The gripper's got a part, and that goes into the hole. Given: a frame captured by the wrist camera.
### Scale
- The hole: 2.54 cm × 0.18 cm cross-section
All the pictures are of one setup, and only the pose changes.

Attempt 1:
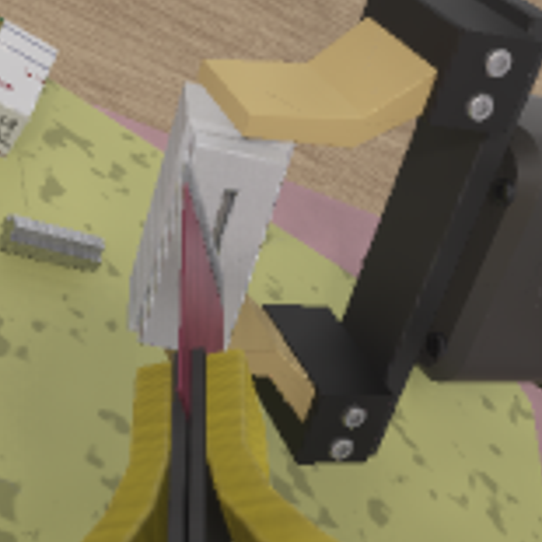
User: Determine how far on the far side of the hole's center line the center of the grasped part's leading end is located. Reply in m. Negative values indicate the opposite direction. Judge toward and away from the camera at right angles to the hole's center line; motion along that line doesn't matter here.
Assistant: -0.0086
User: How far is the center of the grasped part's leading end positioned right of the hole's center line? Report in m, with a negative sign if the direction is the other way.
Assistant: -0.0003
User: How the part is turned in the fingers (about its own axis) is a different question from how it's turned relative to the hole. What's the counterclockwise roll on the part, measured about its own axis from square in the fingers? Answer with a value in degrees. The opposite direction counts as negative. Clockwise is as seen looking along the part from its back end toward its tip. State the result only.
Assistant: 0
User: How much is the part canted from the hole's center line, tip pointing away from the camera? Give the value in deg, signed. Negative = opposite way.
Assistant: -4

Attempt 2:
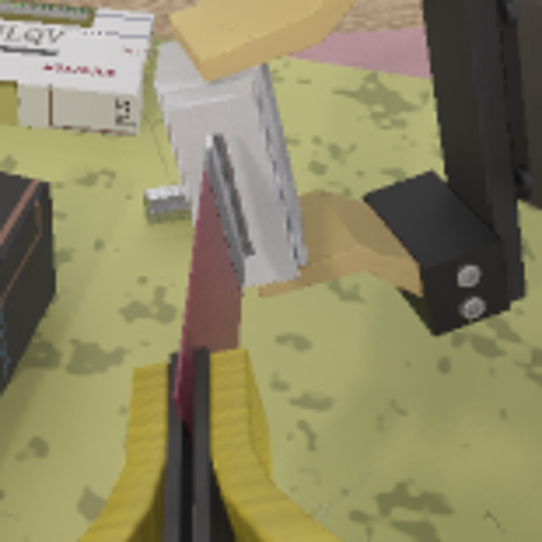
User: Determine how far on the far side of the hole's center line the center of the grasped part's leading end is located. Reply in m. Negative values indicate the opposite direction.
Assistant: -0.0070
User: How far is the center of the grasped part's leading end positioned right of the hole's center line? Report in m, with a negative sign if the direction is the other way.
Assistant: -0.0011
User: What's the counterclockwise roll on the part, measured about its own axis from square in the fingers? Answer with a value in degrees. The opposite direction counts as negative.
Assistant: 0
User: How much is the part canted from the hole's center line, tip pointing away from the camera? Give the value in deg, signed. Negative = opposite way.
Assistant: -2

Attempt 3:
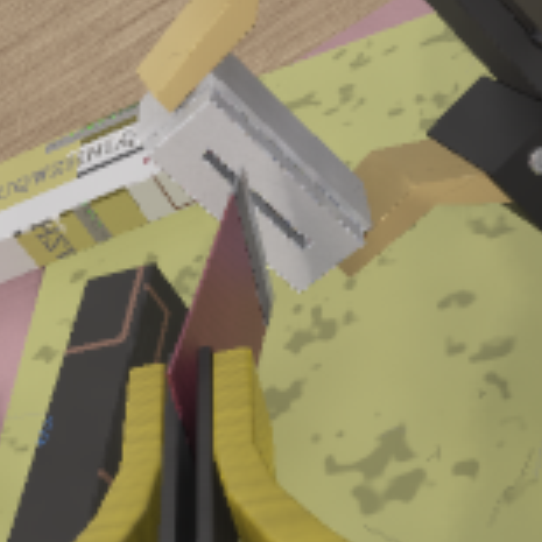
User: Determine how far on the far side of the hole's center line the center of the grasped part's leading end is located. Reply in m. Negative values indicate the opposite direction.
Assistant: -0.0003
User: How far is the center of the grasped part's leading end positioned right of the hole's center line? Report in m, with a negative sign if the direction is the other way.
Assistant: -0.0002
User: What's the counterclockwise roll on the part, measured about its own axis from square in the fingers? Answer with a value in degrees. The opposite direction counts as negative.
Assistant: 0
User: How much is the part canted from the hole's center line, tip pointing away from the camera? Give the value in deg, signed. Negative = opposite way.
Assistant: 4

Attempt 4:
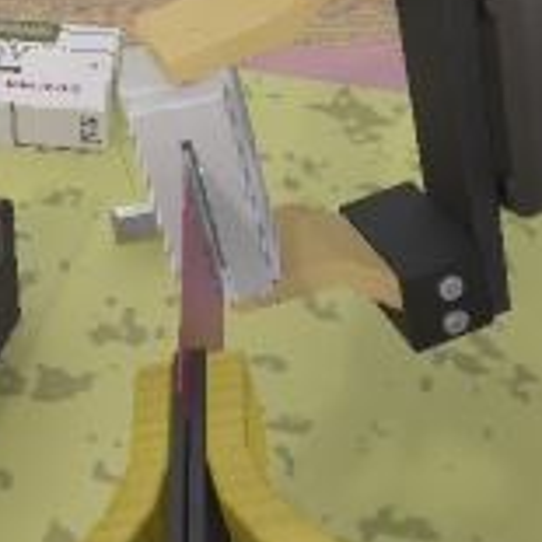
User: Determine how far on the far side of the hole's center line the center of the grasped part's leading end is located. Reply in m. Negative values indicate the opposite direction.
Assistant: 0.0000
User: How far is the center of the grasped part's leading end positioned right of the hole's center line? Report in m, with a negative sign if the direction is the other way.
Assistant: 0.0000
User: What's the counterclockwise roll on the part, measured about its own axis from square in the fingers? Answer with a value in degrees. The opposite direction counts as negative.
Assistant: 0
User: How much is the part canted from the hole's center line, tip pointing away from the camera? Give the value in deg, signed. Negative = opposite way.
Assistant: 0

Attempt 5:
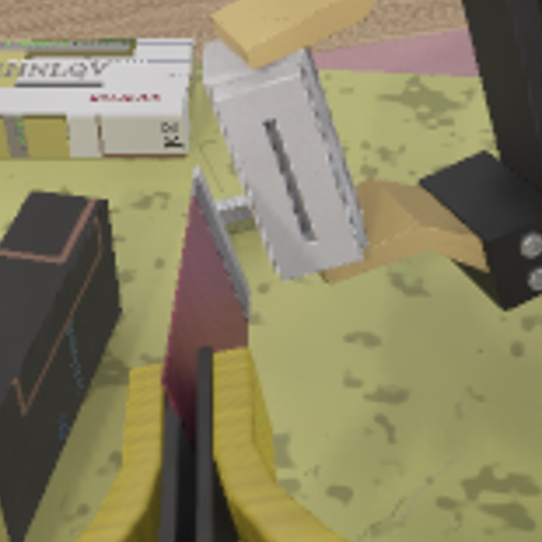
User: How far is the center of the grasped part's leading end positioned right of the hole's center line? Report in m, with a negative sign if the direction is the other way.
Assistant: -0.0116
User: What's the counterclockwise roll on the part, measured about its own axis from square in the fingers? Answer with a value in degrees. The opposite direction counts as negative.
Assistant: 7
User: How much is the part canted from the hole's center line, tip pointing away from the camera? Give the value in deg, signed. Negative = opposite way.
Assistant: 3

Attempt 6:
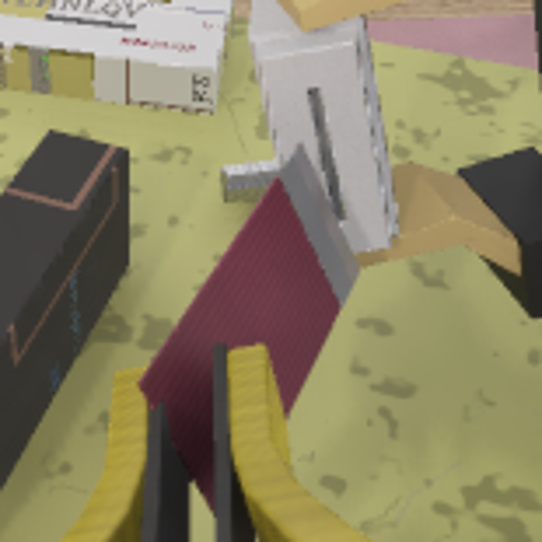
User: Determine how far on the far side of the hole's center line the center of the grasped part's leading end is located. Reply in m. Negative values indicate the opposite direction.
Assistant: 0.0036
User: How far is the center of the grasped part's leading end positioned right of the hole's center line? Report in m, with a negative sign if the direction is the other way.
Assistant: 0.0003
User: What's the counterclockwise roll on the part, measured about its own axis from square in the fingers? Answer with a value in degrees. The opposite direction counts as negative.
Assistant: 13
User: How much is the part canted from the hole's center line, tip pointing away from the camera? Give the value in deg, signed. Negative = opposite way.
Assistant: -2

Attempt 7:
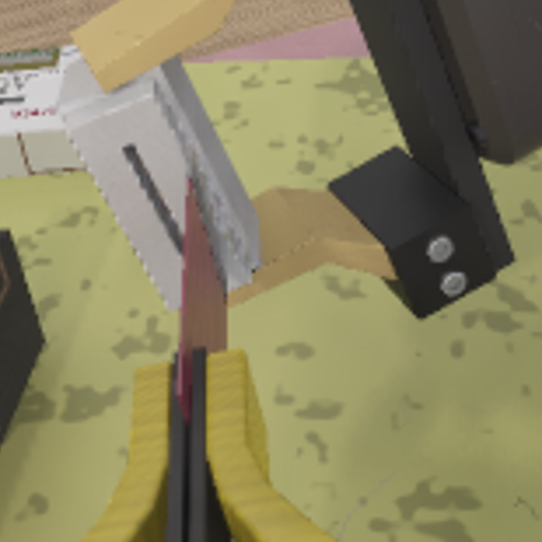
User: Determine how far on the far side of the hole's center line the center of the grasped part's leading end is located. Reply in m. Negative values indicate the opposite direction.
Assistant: -0.0010
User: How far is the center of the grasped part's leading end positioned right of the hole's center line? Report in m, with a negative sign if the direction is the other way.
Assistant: 0.0074
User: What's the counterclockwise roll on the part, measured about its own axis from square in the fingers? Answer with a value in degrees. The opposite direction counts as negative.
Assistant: 0
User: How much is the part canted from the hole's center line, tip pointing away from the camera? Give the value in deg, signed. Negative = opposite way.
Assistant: -2

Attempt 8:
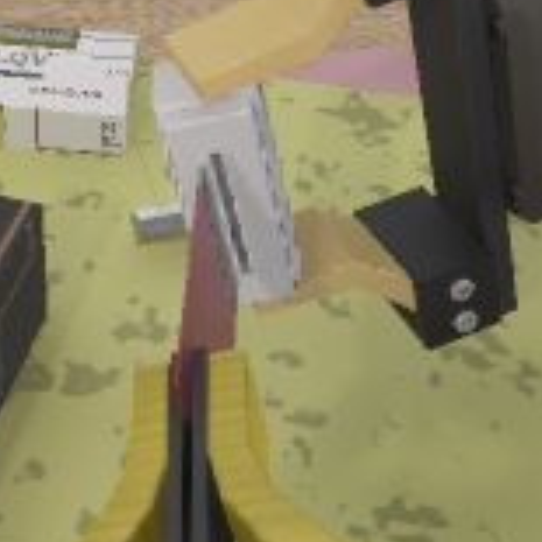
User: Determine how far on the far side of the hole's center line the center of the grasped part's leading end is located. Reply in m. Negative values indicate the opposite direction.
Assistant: -0.0067
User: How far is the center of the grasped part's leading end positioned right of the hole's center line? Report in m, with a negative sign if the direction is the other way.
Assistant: -0.0020
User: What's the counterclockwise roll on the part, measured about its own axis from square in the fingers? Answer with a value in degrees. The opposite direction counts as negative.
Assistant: 0
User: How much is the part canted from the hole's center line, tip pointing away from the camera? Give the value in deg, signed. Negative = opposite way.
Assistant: 2
